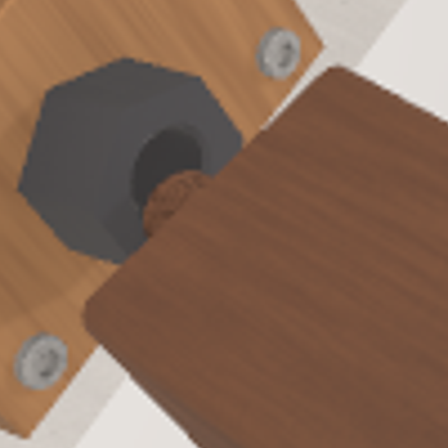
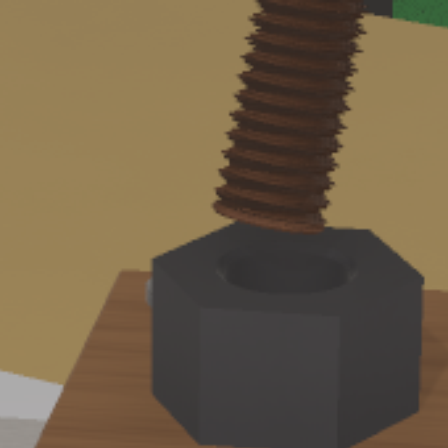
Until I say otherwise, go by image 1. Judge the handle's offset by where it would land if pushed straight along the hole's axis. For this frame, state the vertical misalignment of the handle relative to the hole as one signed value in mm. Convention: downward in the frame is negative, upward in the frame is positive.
-2.9 mm

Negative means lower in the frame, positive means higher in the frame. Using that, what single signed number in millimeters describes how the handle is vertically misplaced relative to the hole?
-2.9 mm

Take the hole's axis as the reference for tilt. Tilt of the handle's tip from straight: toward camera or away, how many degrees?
Away, 14°

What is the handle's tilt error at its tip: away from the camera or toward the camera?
The tip is off by 14° away from the camera.

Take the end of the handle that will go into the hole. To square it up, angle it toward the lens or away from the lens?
Toward the lens

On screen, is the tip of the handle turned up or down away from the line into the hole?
up

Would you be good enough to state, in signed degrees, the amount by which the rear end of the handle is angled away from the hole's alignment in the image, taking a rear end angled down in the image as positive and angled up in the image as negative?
+9°

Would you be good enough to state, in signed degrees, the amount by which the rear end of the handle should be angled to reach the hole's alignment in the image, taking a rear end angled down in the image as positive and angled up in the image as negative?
-9°
